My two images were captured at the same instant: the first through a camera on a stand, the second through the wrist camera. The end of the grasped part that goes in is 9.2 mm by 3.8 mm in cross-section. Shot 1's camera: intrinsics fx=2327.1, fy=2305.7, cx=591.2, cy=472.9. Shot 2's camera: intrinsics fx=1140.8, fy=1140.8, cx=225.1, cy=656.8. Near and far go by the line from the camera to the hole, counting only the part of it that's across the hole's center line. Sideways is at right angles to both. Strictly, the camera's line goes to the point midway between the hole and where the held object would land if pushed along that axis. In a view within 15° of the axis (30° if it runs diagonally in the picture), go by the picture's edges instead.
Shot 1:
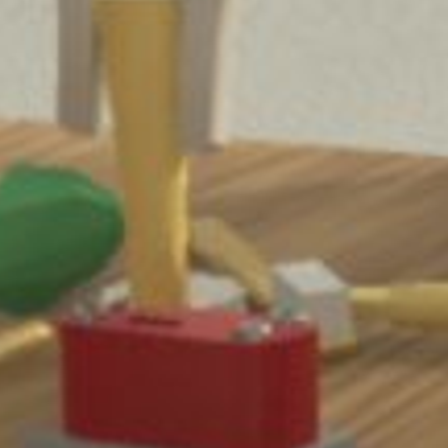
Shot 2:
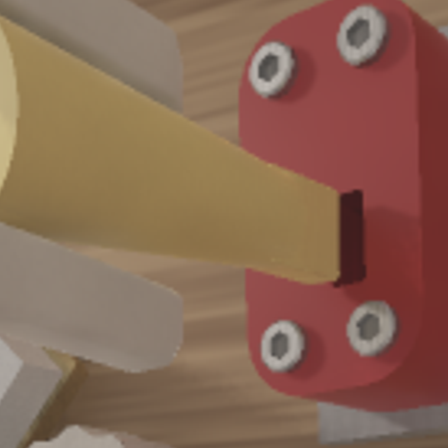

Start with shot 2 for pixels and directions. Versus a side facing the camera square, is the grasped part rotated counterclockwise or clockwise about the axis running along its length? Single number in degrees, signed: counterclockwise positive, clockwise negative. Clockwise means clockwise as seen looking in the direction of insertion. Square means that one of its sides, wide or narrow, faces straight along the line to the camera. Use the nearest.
24
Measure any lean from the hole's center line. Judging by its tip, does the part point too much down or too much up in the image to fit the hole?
up
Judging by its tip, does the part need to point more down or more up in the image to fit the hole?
down
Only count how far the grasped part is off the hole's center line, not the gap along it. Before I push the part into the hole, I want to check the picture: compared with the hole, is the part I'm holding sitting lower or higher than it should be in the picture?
lower
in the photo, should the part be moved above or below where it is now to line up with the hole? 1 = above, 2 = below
1
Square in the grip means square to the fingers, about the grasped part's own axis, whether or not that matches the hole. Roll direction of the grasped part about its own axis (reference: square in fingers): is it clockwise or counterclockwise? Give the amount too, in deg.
3 degrees clockwise
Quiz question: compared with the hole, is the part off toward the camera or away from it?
Away from it
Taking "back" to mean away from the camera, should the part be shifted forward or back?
forward
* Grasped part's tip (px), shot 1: [159, 306]
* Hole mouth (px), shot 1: [154, 321]
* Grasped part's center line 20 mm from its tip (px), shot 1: [152, 182]
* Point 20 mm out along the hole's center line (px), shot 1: [152, 197]
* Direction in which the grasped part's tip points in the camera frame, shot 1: [0.01, 0.97, 0.23]
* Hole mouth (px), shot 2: [347, 238]
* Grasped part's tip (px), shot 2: [323, 238]
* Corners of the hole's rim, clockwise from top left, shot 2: [328, 197], [362, 187], [365, 280], [331, 288]
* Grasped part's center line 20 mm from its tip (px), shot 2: [208, 199]
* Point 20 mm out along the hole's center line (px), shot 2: [235, 190]
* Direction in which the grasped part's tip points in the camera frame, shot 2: [0.60, -0.11, 0.79]
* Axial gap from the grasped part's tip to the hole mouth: 2.1 mm
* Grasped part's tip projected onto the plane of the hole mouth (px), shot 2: [334, 242]
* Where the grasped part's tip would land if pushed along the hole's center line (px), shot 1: [160, 319]
